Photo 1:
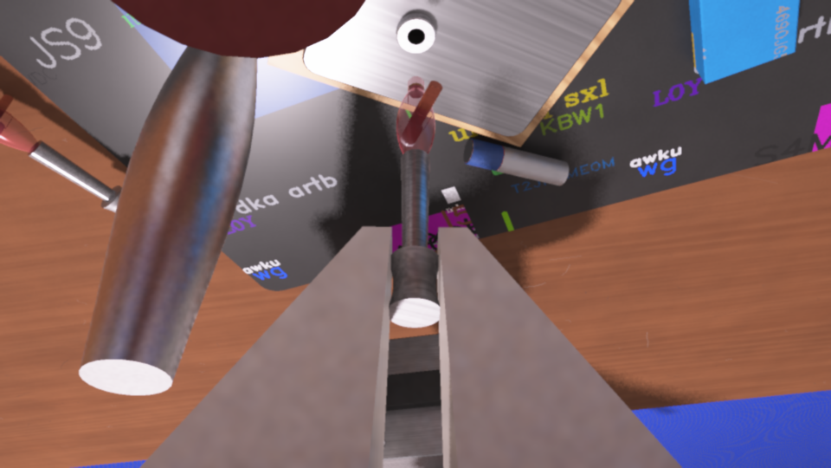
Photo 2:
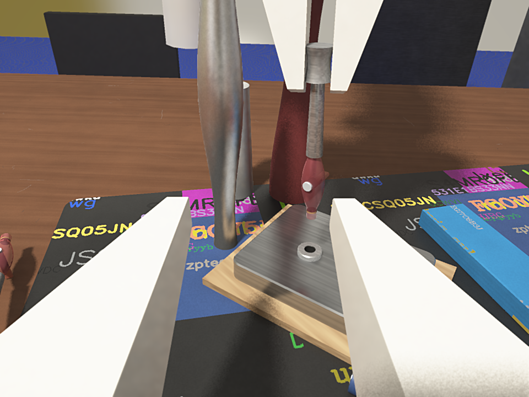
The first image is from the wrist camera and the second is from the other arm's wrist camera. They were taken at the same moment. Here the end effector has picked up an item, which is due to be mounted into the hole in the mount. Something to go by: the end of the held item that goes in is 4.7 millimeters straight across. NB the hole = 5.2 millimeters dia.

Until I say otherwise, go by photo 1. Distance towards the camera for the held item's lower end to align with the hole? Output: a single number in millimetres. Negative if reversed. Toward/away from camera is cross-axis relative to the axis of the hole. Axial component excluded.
1.8

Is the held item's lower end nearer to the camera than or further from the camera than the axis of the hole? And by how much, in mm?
1.8 mm further

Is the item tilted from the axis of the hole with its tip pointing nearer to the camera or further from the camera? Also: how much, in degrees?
1° further
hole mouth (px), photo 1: (416, 36)
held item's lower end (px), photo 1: (416, 82)
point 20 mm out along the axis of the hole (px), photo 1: (419, 76)
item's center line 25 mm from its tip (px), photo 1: (415, 141)
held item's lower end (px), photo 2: (311, 217)
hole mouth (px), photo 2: (309, 249)
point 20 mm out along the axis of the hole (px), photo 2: (313, 215)
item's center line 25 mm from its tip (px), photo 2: (313, 168)
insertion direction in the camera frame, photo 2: [-0.03, 0.84, 0.54]
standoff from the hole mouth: 20.4 mm
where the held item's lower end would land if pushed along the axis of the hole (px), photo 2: (307, 251)
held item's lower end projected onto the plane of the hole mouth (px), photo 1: (413, 42)
